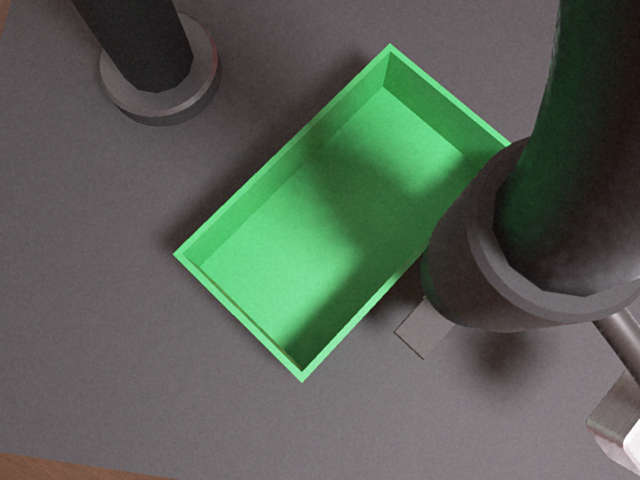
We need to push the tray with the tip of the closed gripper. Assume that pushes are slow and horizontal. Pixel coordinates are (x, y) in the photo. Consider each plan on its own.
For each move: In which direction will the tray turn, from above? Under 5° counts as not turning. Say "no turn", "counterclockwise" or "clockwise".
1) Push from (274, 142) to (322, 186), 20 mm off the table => no turn
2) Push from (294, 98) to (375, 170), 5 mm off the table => clockwise
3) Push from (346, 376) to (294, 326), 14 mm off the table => clockwise
